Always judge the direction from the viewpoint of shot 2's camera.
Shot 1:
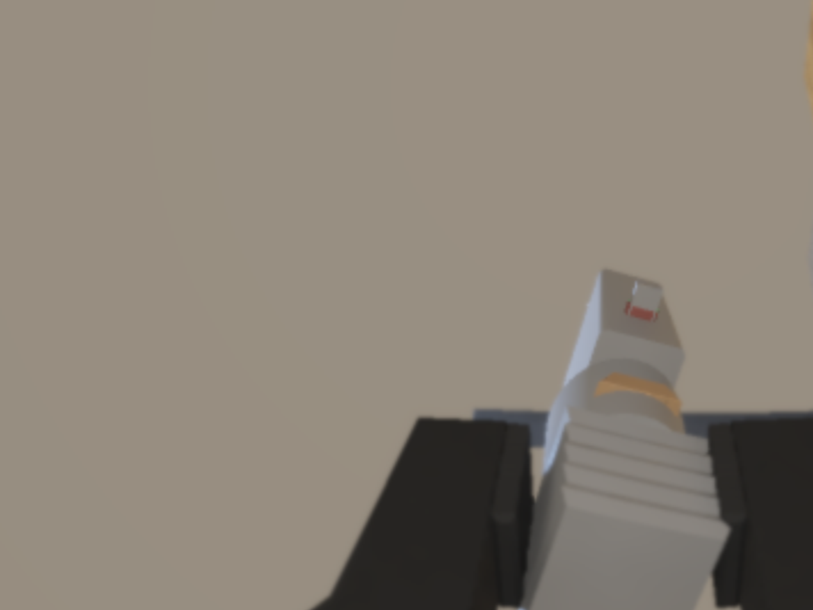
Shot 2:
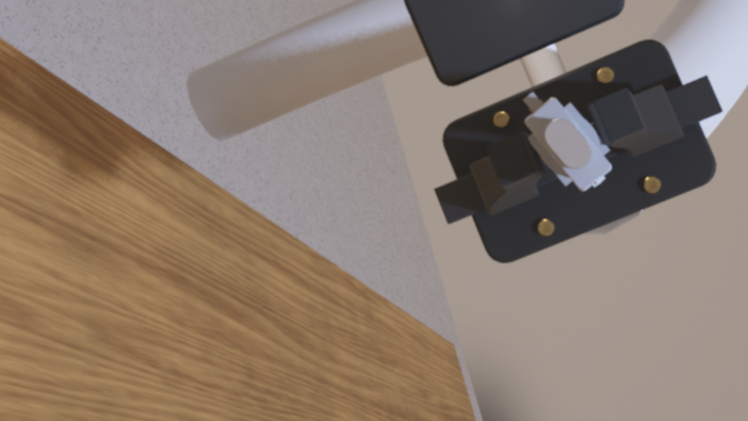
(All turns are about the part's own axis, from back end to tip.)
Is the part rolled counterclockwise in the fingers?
Yes

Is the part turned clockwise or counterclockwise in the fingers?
Counterclockwise
